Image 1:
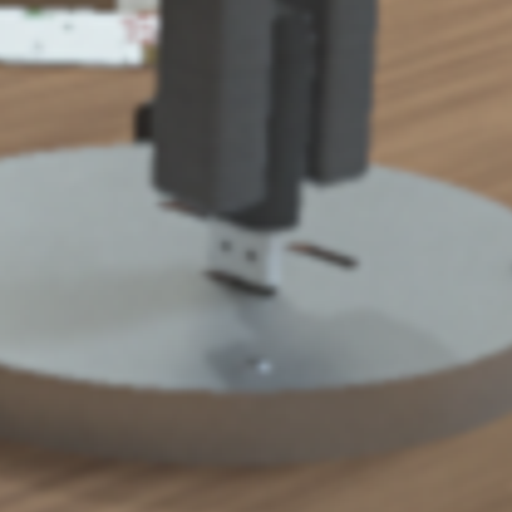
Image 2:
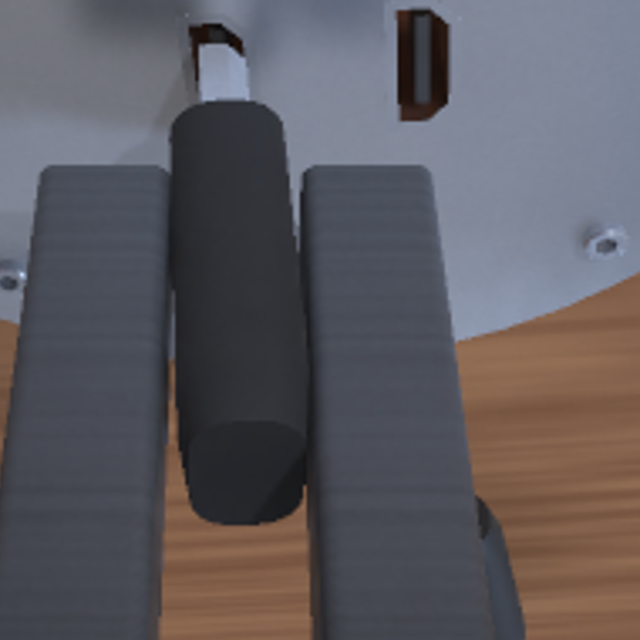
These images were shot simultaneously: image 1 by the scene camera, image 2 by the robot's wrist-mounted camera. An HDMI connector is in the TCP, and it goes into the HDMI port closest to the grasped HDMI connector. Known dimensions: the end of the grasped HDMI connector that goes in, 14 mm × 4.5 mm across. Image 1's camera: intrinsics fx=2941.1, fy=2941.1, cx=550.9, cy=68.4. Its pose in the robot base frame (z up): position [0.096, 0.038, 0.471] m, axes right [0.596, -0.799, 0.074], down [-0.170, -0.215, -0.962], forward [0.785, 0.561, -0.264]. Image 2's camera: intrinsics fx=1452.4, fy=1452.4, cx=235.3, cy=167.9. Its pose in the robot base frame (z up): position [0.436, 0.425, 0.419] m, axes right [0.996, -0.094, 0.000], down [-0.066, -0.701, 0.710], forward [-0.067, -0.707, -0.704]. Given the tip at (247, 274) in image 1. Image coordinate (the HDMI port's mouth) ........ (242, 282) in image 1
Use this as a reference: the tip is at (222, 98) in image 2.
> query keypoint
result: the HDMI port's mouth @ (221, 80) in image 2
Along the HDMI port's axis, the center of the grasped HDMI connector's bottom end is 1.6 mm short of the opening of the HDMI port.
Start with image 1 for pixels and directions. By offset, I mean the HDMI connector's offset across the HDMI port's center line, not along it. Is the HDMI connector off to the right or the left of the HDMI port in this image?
The right
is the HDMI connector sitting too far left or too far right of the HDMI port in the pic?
too far right
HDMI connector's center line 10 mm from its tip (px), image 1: (251, 213)
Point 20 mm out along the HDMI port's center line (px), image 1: (248, 162)
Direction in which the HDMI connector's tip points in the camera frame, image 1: [-0.09, 0.97, 0.22]
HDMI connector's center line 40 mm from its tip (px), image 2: (244, 438)
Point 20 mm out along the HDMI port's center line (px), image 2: (220, 231)
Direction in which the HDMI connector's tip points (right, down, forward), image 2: [-0.05, -0.69, 0.72]
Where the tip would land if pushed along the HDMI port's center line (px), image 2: (222, 87)
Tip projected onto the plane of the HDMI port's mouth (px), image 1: (246, 284)
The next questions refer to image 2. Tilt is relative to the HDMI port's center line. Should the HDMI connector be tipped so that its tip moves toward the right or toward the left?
Its tip should move toward the right.
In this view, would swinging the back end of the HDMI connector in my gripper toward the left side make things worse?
No
